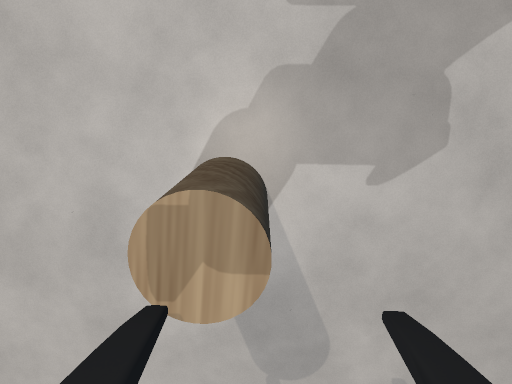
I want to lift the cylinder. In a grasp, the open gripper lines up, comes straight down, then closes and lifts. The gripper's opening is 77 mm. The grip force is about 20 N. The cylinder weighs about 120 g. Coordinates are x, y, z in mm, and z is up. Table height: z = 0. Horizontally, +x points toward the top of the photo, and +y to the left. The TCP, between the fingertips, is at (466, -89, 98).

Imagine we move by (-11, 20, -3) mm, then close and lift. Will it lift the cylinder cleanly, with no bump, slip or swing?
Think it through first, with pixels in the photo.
Open fingertips: (117, 331) and (322, 336)
Their height above the table: 96 mm
Way in: clear.
Between the pads: nothing. They close 4 mm short of it.
Answer: No.
